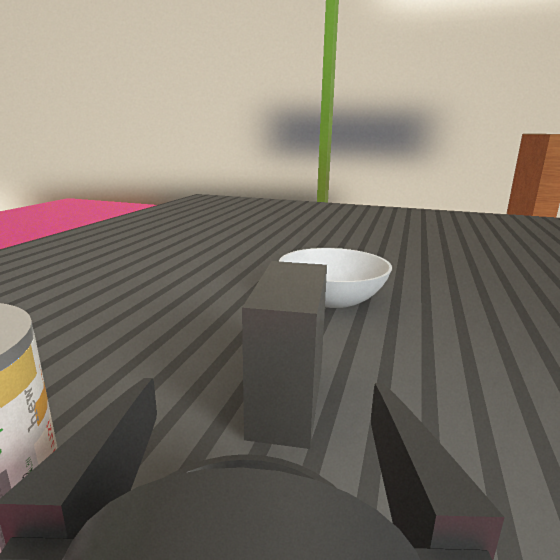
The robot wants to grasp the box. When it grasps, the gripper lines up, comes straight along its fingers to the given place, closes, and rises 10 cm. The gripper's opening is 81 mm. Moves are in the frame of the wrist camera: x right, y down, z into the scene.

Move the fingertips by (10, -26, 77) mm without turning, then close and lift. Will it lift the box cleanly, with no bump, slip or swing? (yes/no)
no
